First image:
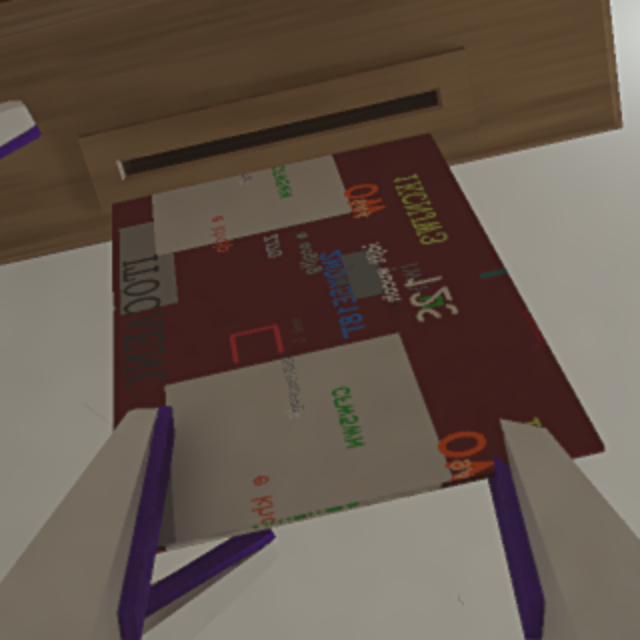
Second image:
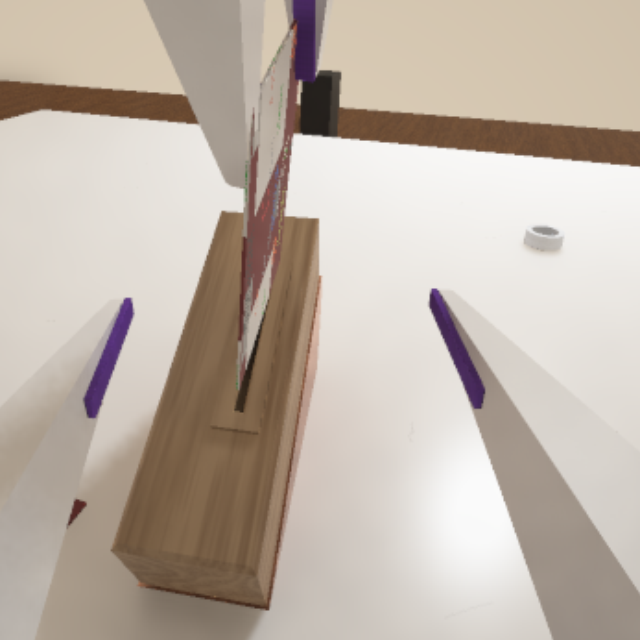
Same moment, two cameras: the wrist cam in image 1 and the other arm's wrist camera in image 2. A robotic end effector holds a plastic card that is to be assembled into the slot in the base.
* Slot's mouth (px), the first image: [277, 134]
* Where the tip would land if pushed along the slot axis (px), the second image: [262, 338]
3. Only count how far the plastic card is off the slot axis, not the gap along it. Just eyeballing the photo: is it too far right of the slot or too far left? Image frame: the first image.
It's too far left.
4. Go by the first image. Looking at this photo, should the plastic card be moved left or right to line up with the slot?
It should be moved right.
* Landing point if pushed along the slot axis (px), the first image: [272, 149]
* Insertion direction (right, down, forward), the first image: [0.00, -0.50, 0.87]
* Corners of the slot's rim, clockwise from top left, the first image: [120, 162], [436, 90], [439, 106], [125, 177]
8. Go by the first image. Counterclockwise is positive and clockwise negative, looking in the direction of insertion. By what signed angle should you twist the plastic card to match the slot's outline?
+3°
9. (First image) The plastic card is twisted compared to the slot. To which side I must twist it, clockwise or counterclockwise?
Counterclockwise
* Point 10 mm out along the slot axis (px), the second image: [253, 315]
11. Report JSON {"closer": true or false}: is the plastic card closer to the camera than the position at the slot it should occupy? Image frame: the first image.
{"closer": false}
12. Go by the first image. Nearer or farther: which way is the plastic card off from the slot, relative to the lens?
Farther
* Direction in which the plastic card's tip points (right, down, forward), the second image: [-0.07, 0.70, 0.71]
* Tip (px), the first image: [271, 170]
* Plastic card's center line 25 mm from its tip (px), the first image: [290, 240]
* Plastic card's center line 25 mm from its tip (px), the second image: [264, 260]
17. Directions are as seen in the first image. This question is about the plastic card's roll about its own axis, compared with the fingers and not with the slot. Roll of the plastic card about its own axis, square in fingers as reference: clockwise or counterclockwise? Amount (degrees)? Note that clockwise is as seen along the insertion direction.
8° counterclockwise
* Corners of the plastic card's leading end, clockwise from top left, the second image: [276, 265], [278, 265], [240, 386], [237, 385]
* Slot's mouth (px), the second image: [256, 333]
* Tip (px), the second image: [260, 319]
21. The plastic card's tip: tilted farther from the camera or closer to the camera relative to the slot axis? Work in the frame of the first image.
Closer
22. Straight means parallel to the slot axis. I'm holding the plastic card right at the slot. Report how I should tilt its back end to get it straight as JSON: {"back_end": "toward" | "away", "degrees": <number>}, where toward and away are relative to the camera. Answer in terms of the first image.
{"back_end": "toward", "degrees": 4}
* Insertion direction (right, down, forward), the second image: [0.06, 0.64, 0.77]
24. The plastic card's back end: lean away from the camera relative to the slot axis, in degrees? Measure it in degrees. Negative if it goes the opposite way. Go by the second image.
4
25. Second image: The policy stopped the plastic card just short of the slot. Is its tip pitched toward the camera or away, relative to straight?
Its tip is pitched toward the camera.
